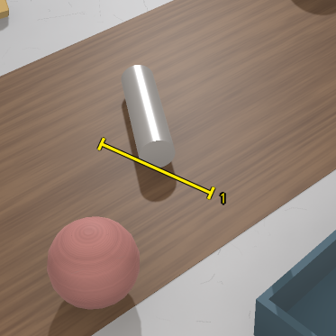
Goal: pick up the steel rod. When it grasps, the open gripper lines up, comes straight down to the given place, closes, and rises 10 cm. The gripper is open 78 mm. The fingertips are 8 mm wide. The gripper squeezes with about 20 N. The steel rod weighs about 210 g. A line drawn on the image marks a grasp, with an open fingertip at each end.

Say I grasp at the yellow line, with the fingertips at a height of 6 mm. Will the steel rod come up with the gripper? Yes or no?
No
